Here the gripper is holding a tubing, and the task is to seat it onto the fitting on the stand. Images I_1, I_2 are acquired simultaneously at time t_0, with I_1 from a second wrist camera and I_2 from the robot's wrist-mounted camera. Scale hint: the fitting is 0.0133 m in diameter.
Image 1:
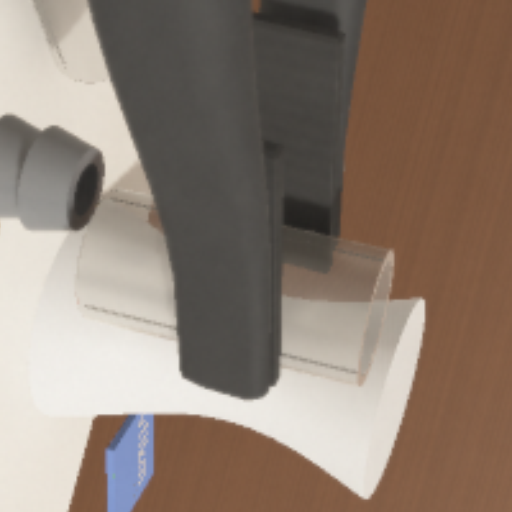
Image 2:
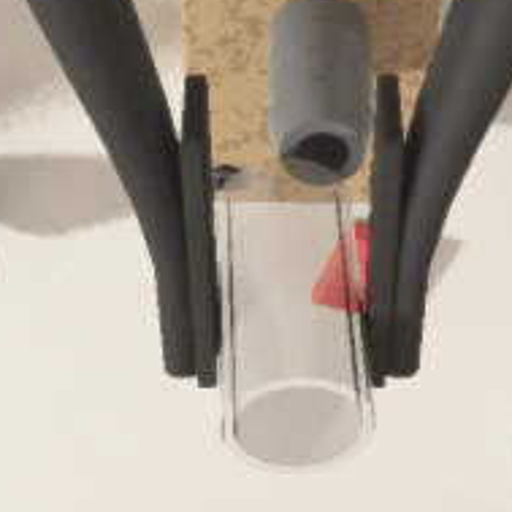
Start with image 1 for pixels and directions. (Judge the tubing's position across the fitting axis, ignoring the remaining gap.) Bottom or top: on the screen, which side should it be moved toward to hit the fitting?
top
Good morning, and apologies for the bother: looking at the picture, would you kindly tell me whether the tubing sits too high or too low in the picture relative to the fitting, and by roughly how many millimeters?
Too low, by 7.0 mm
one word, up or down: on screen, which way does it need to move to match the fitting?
up
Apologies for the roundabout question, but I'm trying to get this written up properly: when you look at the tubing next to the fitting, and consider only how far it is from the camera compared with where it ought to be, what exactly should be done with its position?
Move it closer to the camera
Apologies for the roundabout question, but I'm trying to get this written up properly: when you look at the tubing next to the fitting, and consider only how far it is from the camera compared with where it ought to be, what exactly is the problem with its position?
It's too far from the camera
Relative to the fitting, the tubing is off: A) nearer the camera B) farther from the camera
B
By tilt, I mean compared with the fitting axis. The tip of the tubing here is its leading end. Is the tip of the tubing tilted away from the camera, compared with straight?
No
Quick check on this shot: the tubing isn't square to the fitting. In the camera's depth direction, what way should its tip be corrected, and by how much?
Away from the camera, 1.8°
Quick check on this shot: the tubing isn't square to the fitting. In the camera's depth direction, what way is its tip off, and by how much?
Toward the camera, 1.8°
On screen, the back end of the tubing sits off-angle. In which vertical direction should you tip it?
Down
